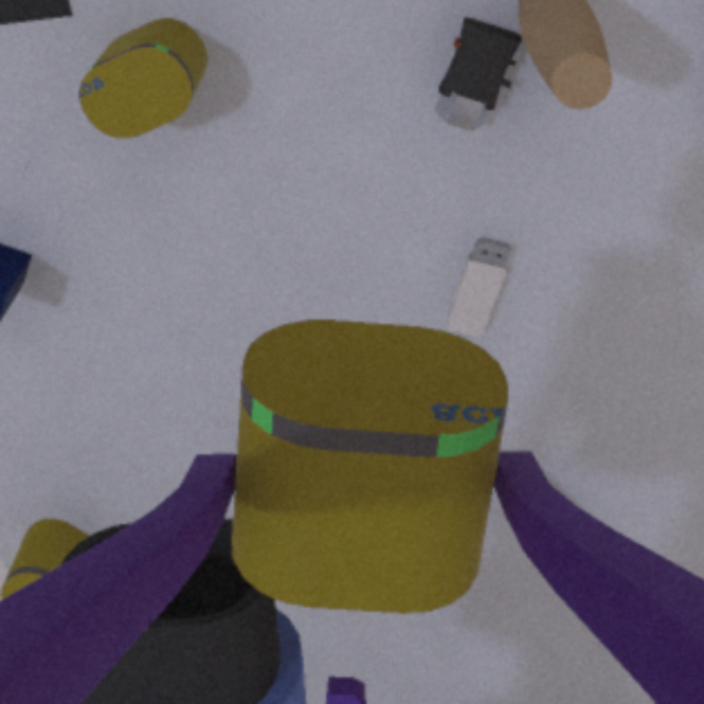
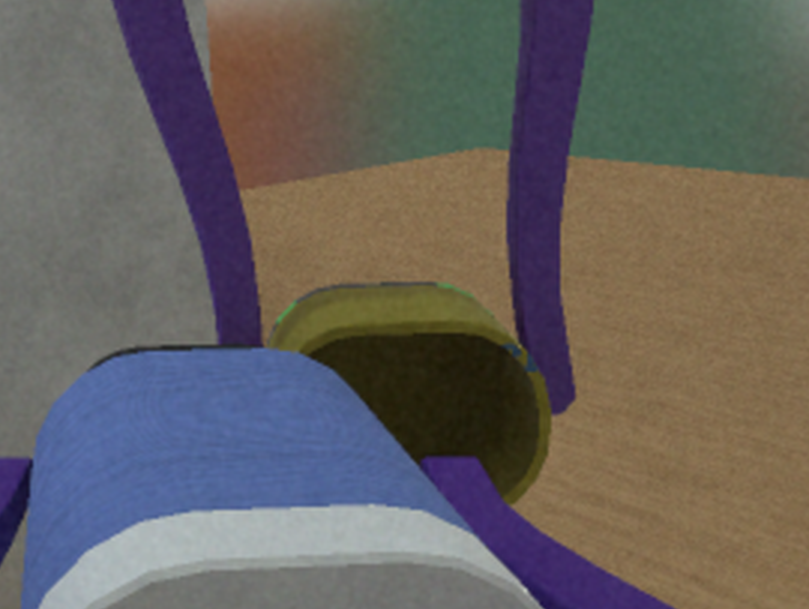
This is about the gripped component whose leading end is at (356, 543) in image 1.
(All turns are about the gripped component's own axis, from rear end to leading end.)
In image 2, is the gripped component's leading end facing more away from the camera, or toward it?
Toward
